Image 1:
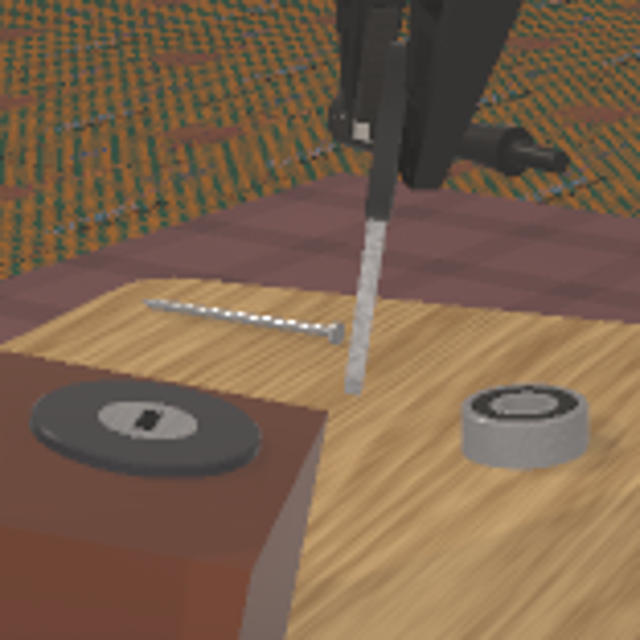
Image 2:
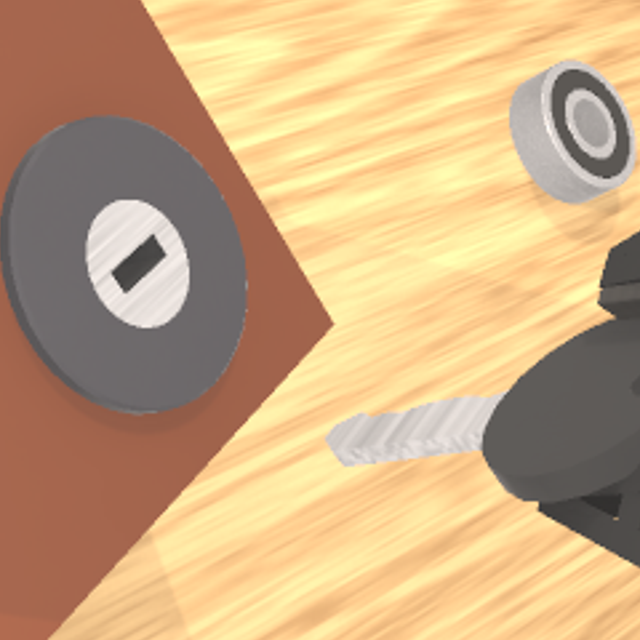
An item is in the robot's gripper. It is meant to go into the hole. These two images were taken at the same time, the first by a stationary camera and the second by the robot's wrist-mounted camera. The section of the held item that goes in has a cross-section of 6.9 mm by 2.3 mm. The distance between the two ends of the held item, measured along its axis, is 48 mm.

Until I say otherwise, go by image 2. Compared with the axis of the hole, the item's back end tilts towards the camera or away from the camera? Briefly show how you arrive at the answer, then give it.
If it were straight, the item would be seen about 46° from end-on
It's seen about 42° from end-on
Its back end leans 46 - 42 = 4° towards the camera, so its tip points away from the camera
So: Towards

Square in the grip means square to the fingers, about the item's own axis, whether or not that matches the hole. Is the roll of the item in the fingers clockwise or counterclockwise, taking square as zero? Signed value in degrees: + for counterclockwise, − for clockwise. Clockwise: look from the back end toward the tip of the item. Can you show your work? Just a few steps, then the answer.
Across its tip, its midline runs from [329, 431] to [341, 447]
Square in the fingers, that would run from [327, 435] to [343, 443]
So it's rolled about 24° clockwise
So: -24

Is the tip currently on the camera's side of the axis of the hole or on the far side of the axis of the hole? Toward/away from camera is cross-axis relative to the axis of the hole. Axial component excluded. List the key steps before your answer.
Image 2: tip at [335, 439], hole at [139, 263]
Image 1: tip at [352, 391], hole at [148, 420]
Let g be the gap along the axis, d the offset away from image 2's camera, and s the offset downward in image 2
s ≈ 21.3 mm
In image 2 it looks 14.4 mm out along the axis: 0.67 g + 0.74 d - 0.06 s = 14.4
In image 1 it looks 7.0 mm out along the axis: 0.94 g + 0.28 d - 0.21 s = 7.0
Solving: g = 8.1 mm, d = 13.9 mm
So: Far side

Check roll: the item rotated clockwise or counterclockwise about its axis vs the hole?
Counterclockwise

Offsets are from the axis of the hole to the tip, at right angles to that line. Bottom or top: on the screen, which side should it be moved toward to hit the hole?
top

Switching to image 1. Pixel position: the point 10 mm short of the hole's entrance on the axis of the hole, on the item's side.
[162, 347]

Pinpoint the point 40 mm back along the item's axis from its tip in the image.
[394, 104]

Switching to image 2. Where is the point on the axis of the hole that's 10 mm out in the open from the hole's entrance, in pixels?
[207, 247]

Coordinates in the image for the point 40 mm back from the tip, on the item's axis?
[629, 398]

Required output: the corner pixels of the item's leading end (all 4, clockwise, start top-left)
[334, 425], [346, 441], [336, 454], [324, 438]

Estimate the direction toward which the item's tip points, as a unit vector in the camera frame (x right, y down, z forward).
[-0.78, 0.07, 0.62]

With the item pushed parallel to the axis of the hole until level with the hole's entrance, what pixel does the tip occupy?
[281, 447]

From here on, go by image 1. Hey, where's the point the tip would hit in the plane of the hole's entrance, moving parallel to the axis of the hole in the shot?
[341, 448]
